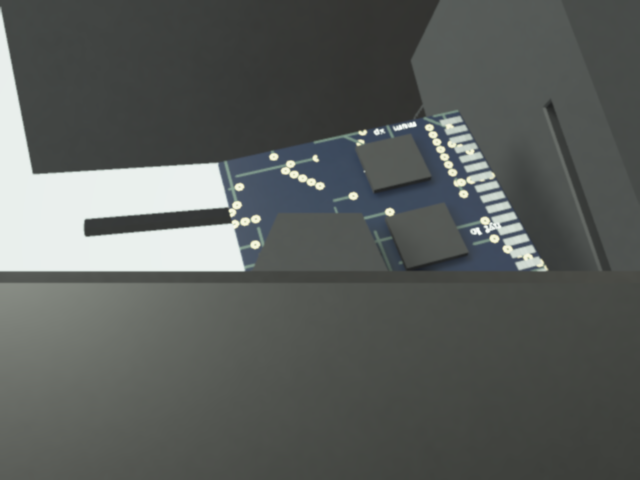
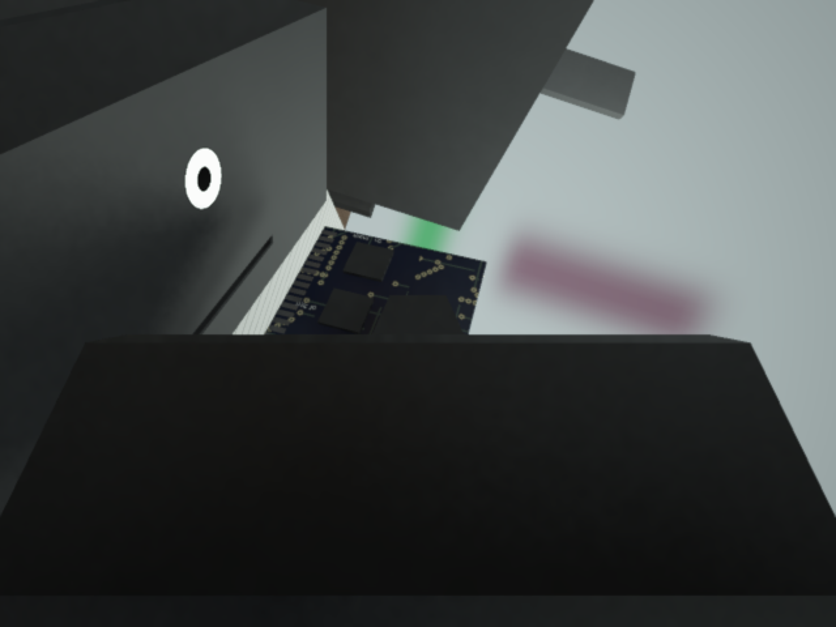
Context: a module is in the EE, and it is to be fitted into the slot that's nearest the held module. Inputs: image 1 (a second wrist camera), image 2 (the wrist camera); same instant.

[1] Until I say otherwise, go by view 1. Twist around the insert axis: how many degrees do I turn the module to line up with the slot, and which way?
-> 14°, clockwise
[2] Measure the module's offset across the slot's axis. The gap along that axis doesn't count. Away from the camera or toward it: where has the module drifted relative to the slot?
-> Away from it
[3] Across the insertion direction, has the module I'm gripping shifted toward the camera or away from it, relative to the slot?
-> It has shifted away from the camera.
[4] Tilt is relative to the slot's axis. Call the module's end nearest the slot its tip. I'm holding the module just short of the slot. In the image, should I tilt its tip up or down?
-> Down
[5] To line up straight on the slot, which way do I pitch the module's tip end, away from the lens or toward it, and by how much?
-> Away from the lens, 4°
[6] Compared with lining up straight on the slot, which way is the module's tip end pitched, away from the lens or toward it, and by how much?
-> Toward the lens, 4°
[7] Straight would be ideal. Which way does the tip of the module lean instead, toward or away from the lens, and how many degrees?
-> Toward the lens, 4°
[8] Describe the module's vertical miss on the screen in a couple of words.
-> Too far up
